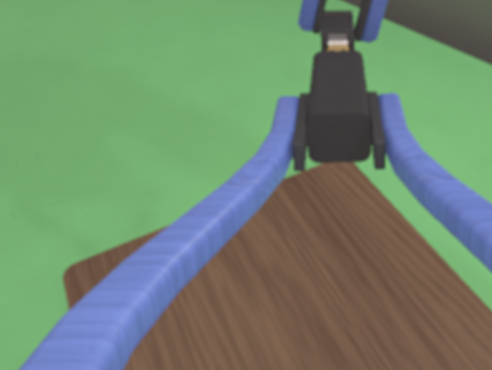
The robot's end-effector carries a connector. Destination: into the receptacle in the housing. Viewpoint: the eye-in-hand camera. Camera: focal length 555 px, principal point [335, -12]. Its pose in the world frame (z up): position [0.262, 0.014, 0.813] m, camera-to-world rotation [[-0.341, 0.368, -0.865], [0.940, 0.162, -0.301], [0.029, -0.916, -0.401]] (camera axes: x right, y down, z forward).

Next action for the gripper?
It's lined up and straight, so push it straight in.
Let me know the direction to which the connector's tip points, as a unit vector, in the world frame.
[-0.93, -0.33, -0.16]
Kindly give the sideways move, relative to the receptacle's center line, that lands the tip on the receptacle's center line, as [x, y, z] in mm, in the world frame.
[0.0, -0.1, 0.1]
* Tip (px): [338, 55]
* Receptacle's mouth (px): [337, 44]
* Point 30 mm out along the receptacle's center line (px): [338, 81]
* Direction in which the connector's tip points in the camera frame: [0.00, -0.25, 0.97]
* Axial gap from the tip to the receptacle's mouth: 9.4 mm
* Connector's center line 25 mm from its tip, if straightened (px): [338, 88]
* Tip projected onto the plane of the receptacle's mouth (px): [338, 45]
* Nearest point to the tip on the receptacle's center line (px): [337, 55]
